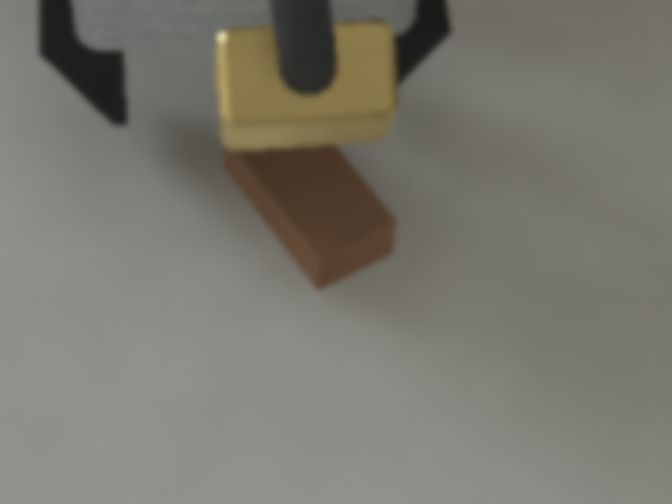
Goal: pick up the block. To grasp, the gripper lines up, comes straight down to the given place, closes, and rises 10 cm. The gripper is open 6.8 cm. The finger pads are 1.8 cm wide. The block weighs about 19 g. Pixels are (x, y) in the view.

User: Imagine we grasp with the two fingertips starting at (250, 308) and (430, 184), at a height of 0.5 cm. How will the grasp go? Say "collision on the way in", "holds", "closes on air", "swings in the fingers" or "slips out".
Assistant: holds
